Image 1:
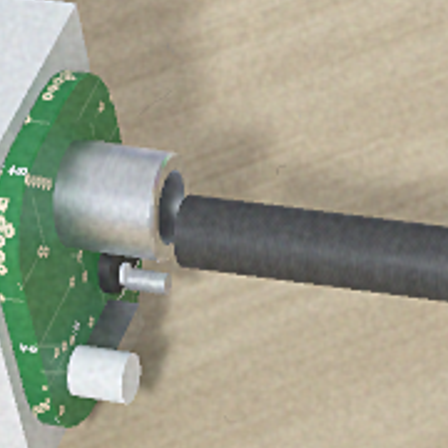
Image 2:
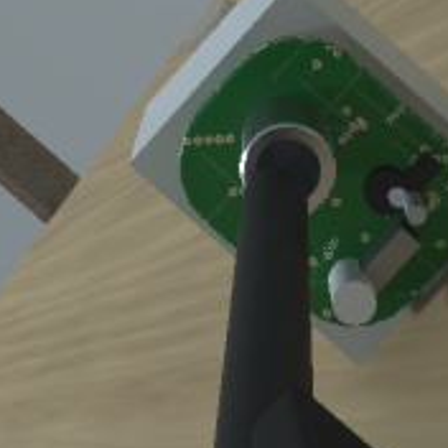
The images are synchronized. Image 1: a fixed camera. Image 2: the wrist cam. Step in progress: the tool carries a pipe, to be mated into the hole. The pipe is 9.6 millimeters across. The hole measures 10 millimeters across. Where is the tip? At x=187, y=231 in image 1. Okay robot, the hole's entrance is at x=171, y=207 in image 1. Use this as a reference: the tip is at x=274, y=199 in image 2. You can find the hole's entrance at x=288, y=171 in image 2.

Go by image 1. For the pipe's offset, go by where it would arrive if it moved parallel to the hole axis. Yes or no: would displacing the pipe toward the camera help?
No

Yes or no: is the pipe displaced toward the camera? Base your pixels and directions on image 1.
Yes

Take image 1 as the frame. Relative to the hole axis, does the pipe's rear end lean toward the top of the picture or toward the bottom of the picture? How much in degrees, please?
1° up

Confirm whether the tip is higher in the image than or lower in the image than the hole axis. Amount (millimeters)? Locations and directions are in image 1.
2.7 mm lower
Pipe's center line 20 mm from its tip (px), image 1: x=330, y=249
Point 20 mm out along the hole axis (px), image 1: x=314, y=228
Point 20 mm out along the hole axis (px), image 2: x=291, y=228
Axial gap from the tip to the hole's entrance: 3.4 mm
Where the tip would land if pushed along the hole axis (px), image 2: x=274, y=190
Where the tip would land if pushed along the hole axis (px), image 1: x=162, y=227

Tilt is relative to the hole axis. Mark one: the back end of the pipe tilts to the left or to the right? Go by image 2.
left

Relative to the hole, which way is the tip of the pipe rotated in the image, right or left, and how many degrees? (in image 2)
Right, 2 degrees
